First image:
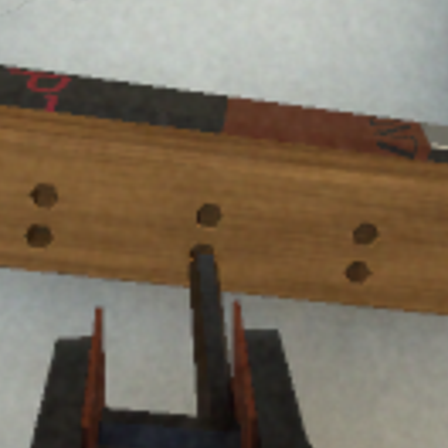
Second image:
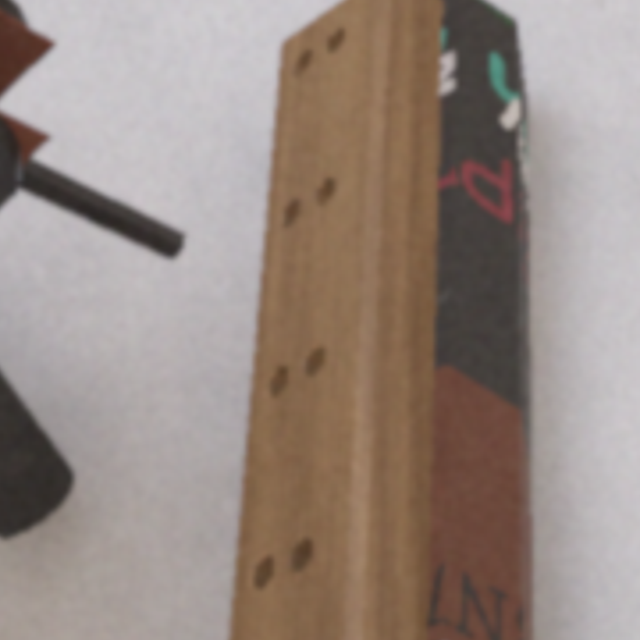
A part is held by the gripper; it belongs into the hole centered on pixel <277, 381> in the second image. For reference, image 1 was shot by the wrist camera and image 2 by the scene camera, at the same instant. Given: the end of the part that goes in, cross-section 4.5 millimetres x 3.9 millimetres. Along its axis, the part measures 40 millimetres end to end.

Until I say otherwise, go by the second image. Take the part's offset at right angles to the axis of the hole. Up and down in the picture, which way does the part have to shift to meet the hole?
Down

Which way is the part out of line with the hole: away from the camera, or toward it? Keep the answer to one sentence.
It is out of line toward the camera.
